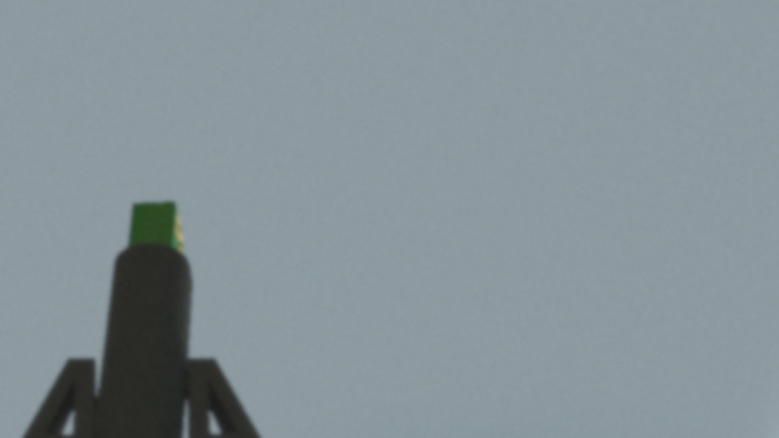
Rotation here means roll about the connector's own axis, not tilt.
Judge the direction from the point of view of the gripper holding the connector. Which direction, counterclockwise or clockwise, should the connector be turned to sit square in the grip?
Clockwise
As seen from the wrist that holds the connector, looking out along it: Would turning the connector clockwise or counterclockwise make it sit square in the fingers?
Clockwise
